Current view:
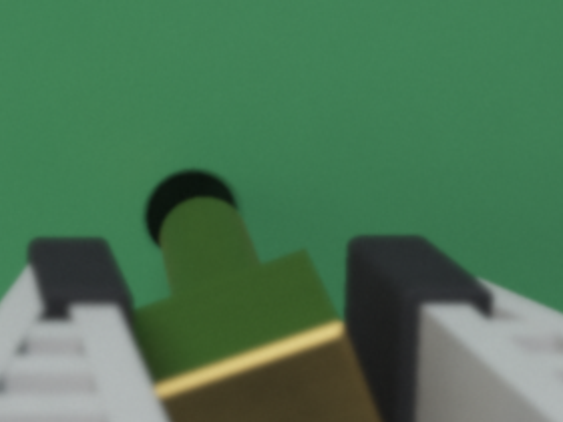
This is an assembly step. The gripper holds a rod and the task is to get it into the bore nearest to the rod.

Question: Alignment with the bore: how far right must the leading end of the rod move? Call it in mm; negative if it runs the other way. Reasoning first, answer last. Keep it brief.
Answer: Leading end at [203, 239], bore at [193, 218]
Gap along the axis ≈ 8.4 mm
Pushed straight in, it lands at [190, 219]
Its miss has a component of 3.0 px left
Scale that way ≈ 9.22 px/mm
Offset = 3.0 / 9.22 = 0.3 mm
Answer: 0.3

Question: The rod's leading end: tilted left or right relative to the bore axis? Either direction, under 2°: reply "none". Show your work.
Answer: Leading end at [203, 239]
30 mm back along its center line: [237, 352]
If it were straight, that would be at [267, 328]
The difference has a component of 27.8 px left
At about 11.86 px/mm, that's 27.8 / 11.86 = 2.3 mm
Its rear end leans asin(2.3 / 30) = 4° that way, so its leading end points right
Answer: Right

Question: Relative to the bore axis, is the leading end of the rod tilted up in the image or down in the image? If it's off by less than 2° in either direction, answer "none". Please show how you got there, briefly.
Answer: Leading end at [203, 239]
30 mm back along its center line: [237, 352]
If it were straight, that would be at [267, 328]
The difference has a component of 24.5 px down in the image
At about 11.39 px/mm, that's 24.5 / 11.39 = 2.2 mm
Its rear end leans asin(2.2 / 30) = 4° that way, so its leading end points up in the image
Answer: Up

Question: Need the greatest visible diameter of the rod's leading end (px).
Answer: 88 px

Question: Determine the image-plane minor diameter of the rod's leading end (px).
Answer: 82 px

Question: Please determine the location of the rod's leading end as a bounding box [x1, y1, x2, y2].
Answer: [160, 197, 247, 280]

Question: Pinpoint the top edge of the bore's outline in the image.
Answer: [194, 172]

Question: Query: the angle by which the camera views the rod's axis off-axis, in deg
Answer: 19°

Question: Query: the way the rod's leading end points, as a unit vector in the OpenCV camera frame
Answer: [0.08, -0.23, 0.97]

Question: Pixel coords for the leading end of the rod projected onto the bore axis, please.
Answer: [207, 237]
